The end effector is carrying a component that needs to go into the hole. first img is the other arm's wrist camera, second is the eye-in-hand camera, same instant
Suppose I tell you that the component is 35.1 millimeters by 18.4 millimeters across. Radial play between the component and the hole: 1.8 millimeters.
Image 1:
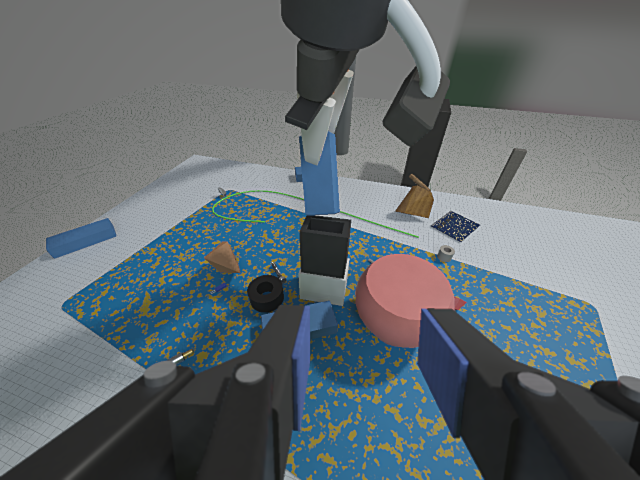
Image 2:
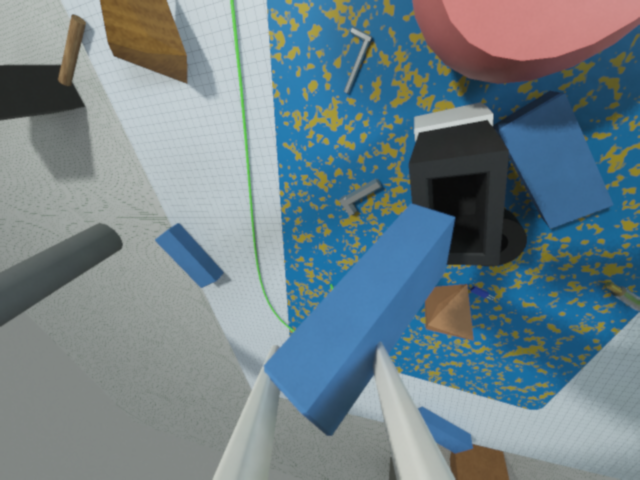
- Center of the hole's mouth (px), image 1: (325, 225)
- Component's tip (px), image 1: (322, 214)
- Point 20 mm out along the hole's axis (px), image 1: (326, 210)
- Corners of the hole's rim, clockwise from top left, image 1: (310, 218), (343, 222), (341, 233), (306, 228)
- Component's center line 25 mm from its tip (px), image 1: (321, 192)
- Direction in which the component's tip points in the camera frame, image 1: [0.08, 0.98, 0.18]
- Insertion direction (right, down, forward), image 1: [-0.02, 0.79, 0.61]
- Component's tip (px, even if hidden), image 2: (430, 238)
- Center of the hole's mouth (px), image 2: (456, 218)
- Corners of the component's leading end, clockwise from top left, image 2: (414, 204), (452, 216), (444, 267), (412, 254)
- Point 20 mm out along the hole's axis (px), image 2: (458, 242)
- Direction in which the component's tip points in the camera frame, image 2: [0.66, -0.63, 0.41]
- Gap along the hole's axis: 7.4 mm
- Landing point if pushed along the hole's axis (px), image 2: (430, 229)
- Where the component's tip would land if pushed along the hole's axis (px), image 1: (322, 219)

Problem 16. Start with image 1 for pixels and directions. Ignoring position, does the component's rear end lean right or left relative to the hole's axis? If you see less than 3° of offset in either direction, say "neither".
Left

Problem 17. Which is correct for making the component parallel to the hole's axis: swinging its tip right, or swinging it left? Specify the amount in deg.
Left, 5.9°

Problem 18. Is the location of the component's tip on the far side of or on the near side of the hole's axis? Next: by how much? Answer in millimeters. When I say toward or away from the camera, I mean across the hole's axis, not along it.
Far side, 11.5 mm

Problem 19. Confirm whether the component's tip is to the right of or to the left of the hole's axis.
Left

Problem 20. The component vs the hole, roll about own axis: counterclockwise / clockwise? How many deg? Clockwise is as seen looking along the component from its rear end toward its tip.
Clockwise, 10.1°

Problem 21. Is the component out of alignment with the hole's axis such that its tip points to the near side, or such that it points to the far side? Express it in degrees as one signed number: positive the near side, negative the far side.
27.2

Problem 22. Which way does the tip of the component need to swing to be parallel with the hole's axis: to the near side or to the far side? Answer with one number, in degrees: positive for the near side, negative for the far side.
-27.2
